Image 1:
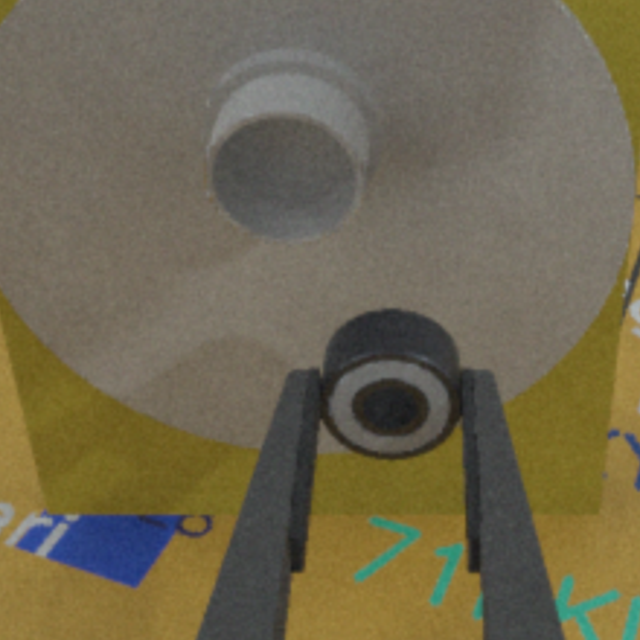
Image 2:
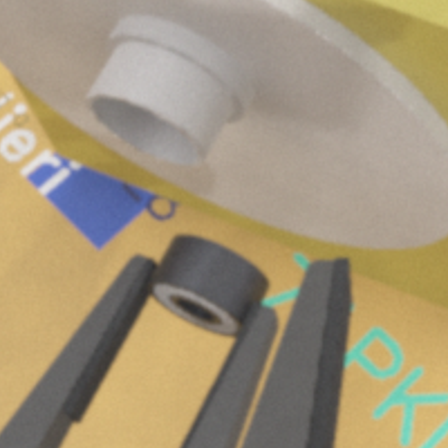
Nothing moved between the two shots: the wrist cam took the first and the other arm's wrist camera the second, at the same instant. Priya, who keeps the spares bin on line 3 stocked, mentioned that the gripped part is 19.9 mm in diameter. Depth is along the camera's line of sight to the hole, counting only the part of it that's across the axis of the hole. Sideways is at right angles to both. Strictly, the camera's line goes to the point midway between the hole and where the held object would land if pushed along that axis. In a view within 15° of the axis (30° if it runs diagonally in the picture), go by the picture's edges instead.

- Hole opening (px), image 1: [284, 180]
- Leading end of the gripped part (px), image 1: [392, 363]
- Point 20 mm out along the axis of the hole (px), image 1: [268, 265]
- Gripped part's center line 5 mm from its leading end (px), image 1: [391, 386]
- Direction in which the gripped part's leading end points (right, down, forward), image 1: [0.00, -0.48, 0.88]
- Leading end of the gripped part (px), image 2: [221, 263]
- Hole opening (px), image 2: [144, 131]
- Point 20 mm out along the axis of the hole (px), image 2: [84, 232]
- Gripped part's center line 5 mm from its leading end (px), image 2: [208, 287]
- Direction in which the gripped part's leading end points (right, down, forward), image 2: [0.37, -0.76, 0.53]
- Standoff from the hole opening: 8.9 mm
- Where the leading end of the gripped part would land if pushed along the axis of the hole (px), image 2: [243, 221]
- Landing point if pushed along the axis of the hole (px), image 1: [393, 324]
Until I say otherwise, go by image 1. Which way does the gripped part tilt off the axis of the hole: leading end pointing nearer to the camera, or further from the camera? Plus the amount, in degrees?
Further, 2.0°
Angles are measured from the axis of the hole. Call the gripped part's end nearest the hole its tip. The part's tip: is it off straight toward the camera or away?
Away, by 2.0°.
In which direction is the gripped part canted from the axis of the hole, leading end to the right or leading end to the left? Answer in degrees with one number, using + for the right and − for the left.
0.3
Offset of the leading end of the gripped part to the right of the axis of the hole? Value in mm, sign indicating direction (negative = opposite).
18.0
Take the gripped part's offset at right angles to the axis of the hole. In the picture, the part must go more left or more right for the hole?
More left
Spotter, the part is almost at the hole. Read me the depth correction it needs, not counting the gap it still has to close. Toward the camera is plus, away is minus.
+23.9 mm
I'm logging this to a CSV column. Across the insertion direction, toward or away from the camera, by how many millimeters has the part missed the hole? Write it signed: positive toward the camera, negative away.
-23.9
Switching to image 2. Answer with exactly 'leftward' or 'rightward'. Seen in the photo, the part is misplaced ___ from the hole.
rightward
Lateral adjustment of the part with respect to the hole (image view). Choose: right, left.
Left
